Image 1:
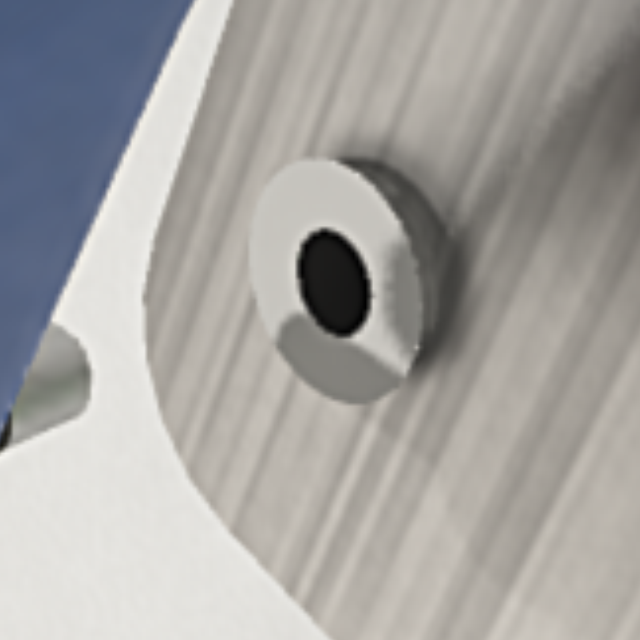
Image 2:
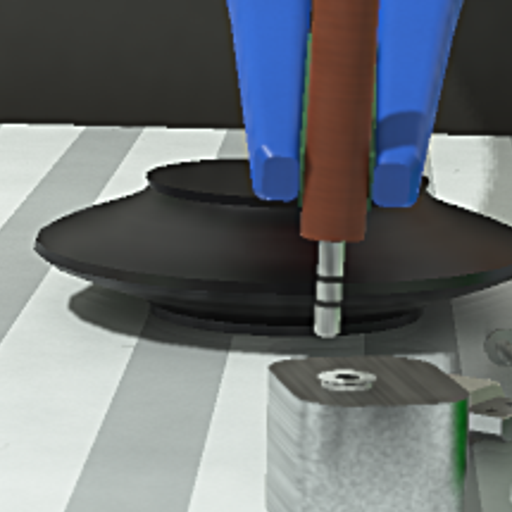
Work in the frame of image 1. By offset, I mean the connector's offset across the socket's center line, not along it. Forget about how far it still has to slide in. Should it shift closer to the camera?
Yes
